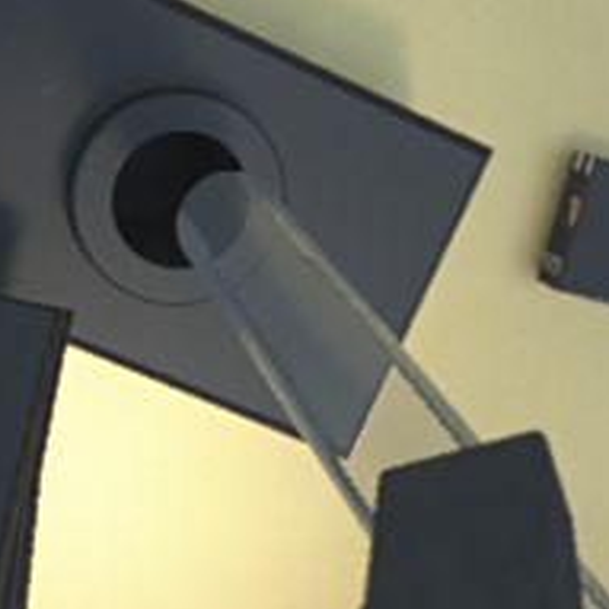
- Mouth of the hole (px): (181, 200)
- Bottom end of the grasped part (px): (229, 222)
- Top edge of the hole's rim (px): (180, 130)
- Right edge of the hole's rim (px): (250, 196)
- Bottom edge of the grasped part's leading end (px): (229, 273)
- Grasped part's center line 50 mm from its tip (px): (359, 399)
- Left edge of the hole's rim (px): (110, 203)
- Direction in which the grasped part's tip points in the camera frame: [-0.28, -0.26, 0.92]
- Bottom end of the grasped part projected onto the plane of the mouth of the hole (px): (199, 197)
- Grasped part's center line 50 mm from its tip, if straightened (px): (368, 335)
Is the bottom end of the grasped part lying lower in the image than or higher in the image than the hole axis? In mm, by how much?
Higher, 0.1 mm
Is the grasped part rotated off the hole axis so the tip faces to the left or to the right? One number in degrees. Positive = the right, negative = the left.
1
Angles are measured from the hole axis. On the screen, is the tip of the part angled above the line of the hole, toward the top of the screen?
Yes
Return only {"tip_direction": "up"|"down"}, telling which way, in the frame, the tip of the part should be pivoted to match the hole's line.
{"tip_direction": "down"}
